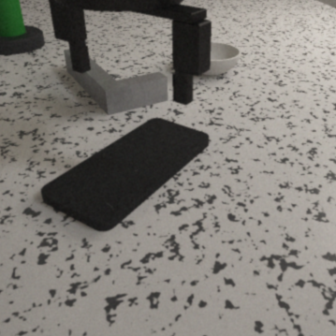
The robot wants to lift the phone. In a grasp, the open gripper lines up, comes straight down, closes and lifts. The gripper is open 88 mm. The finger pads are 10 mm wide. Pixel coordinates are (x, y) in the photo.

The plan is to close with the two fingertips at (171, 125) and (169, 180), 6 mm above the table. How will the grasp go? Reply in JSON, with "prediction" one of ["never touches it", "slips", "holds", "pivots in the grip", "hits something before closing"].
{"prediction": "hits something before closing"}
